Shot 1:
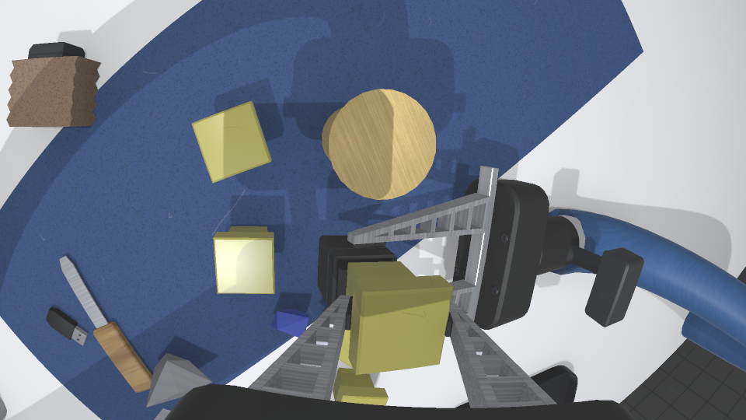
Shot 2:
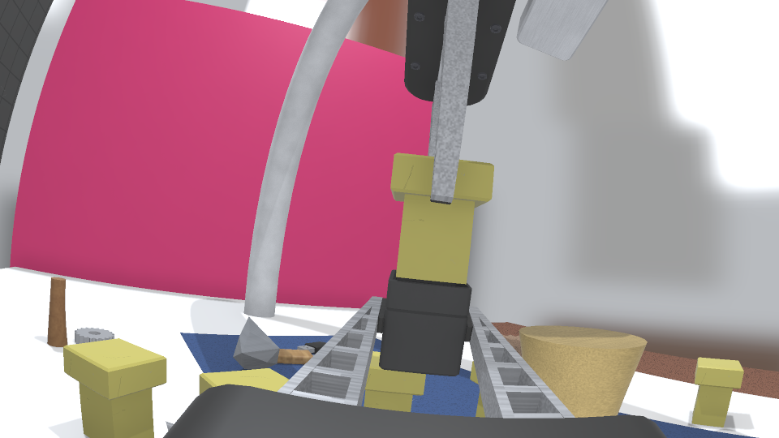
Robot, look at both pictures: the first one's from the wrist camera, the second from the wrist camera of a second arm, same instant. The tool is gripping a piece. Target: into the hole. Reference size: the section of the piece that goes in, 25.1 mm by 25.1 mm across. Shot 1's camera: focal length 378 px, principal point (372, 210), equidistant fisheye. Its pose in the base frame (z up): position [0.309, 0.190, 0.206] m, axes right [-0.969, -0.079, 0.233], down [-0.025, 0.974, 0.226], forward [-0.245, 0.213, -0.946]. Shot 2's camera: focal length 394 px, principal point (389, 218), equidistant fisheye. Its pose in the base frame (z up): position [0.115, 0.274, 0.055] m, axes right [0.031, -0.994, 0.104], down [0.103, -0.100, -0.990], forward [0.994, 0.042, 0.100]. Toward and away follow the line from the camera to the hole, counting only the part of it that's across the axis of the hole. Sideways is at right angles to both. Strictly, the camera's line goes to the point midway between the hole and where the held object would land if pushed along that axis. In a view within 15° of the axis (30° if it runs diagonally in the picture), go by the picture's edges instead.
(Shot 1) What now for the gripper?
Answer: Tilt the piece's back end 2 deg right, pivoting on its tip. Shift the piece 3 mm left and 2 mm toward the camera. Then guide it straight in.
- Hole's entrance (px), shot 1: (364, 286)
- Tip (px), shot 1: (372, 287)
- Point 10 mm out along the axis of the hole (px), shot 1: (371, 295)
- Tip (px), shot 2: (429, 277)
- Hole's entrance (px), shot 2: (428, 278)
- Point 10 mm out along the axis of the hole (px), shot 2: (431, 252)
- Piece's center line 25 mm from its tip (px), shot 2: (436, 212)
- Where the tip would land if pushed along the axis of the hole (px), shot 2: (428, 279)
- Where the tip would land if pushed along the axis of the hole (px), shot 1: (372, 286)
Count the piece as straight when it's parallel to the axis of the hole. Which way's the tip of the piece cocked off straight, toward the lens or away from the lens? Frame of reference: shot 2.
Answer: Toward
